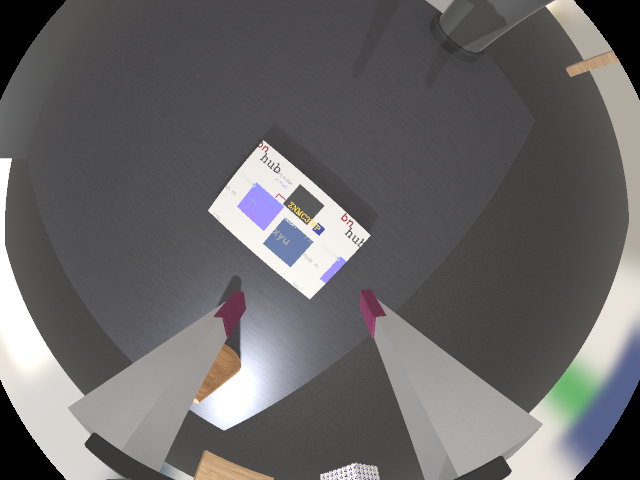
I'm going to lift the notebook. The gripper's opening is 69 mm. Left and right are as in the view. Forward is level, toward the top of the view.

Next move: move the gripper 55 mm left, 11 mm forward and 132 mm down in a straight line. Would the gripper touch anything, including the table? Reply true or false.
true
